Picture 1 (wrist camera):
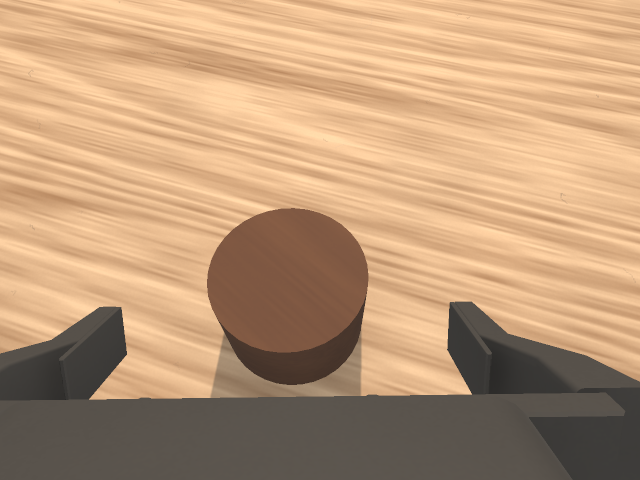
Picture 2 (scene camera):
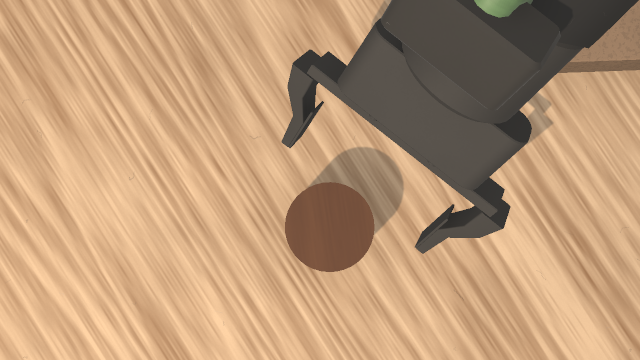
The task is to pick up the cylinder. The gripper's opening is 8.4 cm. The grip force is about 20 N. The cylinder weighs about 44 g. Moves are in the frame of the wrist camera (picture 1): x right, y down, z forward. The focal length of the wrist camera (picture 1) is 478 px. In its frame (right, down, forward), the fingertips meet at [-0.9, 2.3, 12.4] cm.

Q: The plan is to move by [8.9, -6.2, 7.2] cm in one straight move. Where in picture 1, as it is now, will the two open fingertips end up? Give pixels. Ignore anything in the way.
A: [413, 146] and [619, 143]

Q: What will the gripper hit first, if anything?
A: The cylinder

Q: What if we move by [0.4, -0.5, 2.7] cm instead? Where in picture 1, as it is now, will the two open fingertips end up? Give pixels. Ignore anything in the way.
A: [171, 297] and [436, 293]

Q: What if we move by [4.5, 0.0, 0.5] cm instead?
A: [297, 327] and [610, 322]

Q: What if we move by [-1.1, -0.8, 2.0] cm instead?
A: [113, 292] and [392, 288]

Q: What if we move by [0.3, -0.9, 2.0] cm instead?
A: [162, 286] and [441, 282]

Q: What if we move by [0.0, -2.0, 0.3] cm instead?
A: [129, 252] and [444, 247]

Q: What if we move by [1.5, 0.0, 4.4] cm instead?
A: [218, 306] and [457, 303]

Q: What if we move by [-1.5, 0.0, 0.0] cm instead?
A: [69, 330] and [392, 326]
